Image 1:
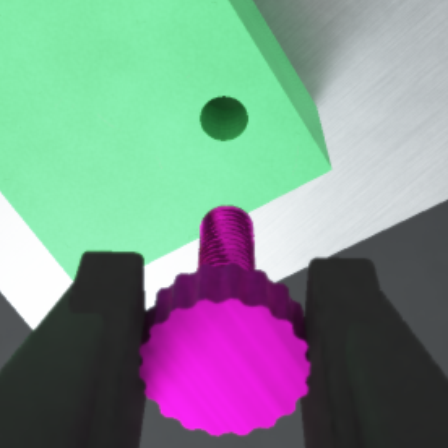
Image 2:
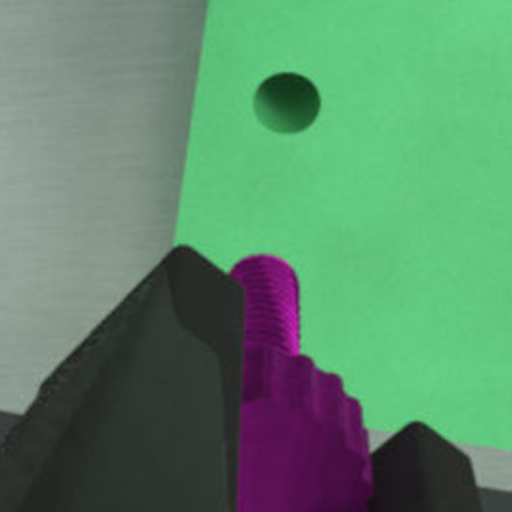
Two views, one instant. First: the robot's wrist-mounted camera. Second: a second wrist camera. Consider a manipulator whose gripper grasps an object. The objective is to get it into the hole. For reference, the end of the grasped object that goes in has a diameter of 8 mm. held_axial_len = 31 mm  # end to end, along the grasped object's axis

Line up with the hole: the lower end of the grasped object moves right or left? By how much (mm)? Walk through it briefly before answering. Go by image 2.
Tip at (262, 283), hole at (286, 103)
Gap along the axis ≈ 46.0 mm
Pushed straight in, it lands at (271, 108)
Its miss has a component of 14.9 px left
Scale that way ≈ 7.11 px/mm
Offset = 14.9 / 7.11 = 2.1 mm
Answer: right, 2.1 mm
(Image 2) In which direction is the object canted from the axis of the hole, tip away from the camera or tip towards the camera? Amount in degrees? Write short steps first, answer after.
Tip at (262, 283)
30 mm back along its center line: (252, 481)
If it were straight, that would be at (252, 482)
The difference has a component of 0.5 px towards the camera
At about 9.25 px/mm, that's 0.5 / 9.25 = 0.1 mm
Its rear end leans asin(0.1 / 30) = 0° that way
Answer: 0 degrees
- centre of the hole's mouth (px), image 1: (223, 118)
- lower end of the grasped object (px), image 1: (227, 227)
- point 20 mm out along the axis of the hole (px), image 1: (222, 162)
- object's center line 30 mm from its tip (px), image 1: (224, 363)
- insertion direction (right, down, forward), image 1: [0.07, -0.44, 0.89]
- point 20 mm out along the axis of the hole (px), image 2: (285, 166)
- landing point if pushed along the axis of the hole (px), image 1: (229, 109)
